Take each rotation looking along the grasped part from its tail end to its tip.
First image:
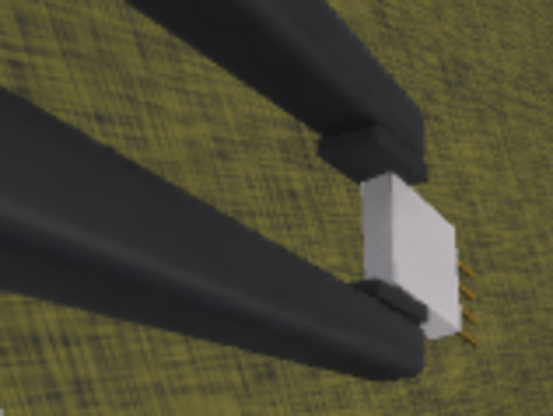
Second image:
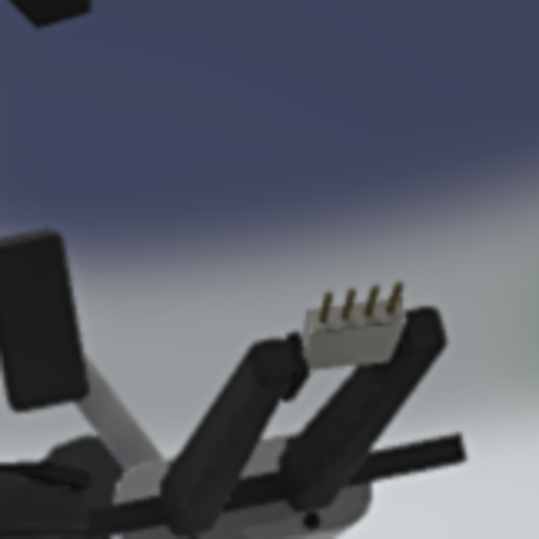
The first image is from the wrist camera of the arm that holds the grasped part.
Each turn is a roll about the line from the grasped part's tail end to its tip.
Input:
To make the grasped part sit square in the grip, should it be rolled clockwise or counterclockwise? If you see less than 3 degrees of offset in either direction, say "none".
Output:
clockwise
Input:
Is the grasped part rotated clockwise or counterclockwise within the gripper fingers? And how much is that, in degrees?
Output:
7 degrees counterclockwise
